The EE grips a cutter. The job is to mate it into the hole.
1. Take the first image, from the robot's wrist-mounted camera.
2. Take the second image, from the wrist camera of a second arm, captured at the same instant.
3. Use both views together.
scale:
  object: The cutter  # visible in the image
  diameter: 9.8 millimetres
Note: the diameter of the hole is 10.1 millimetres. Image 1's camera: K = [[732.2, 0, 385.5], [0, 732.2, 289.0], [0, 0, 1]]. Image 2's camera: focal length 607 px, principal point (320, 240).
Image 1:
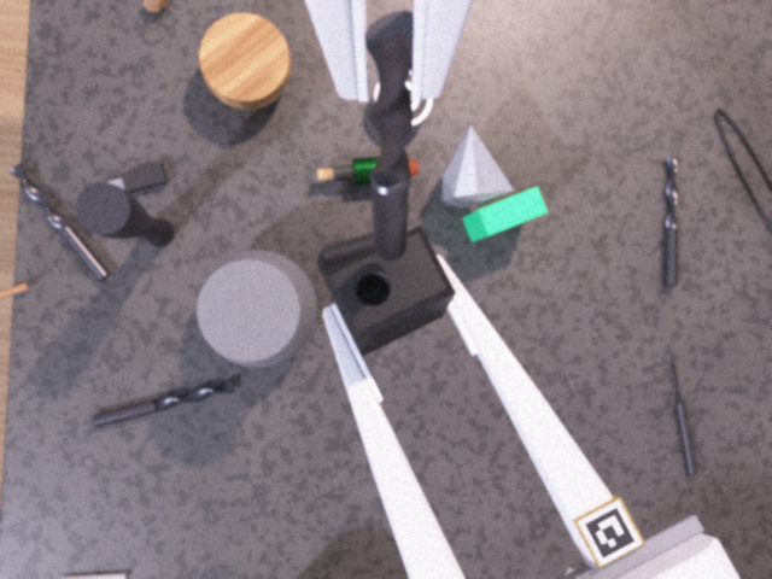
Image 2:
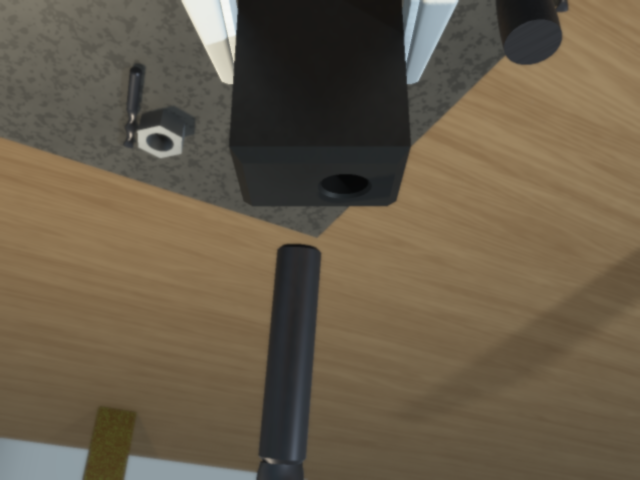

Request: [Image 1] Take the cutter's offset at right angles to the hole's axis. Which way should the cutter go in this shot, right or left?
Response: It should go left.
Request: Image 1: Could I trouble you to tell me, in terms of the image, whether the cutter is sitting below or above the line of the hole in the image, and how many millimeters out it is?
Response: Above, 11 mm
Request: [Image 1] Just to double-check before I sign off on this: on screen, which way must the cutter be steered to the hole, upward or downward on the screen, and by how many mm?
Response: Downward, 11 mm
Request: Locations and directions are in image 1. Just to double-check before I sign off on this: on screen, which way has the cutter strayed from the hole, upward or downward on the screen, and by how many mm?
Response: Upward, 11 mm
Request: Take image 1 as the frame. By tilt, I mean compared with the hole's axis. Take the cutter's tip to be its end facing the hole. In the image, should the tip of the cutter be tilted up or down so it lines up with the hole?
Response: up
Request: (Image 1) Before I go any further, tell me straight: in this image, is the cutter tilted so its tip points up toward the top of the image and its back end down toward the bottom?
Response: No
